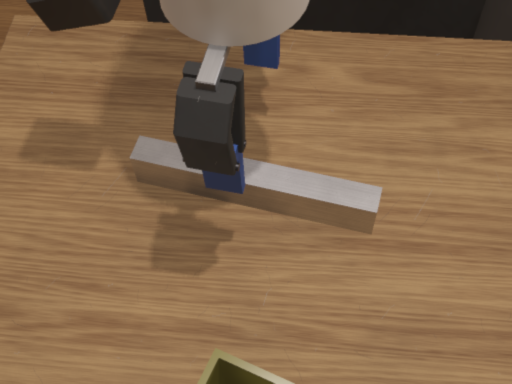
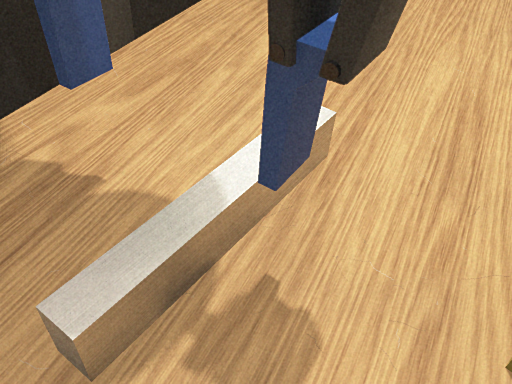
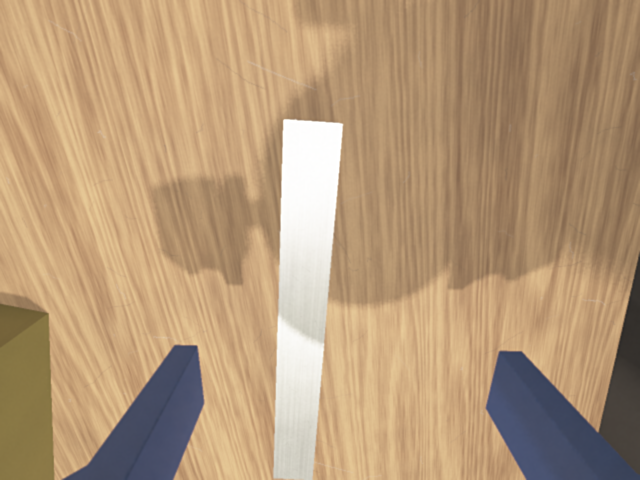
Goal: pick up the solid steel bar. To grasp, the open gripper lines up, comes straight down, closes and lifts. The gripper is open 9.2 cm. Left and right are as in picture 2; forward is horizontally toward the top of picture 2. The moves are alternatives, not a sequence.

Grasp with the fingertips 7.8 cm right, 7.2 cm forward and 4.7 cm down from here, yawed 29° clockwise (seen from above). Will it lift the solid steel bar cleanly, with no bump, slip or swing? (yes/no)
no

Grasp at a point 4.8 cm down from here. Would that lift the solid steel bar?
Yes

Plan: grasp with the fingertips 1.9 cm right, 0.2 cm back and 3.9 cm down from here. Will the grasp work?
Yes

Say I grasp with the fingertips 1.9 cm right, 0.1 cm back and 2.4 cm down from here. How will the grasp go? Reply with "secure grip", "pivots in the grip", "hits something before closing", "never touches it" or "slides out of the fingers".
never touches it

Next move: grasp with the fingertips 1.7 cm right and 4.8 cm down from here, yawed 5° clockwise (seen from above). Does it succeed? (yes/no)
yes

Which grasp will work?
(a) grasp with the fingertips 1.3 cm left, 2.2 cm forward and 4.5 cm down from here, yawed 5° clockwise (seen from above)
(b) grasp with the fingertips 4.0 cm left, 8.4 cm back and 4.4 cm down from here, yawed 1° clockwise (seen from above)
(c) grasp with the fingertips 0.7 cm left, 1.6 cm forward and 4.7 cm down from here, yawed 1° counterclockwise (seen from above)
(c)
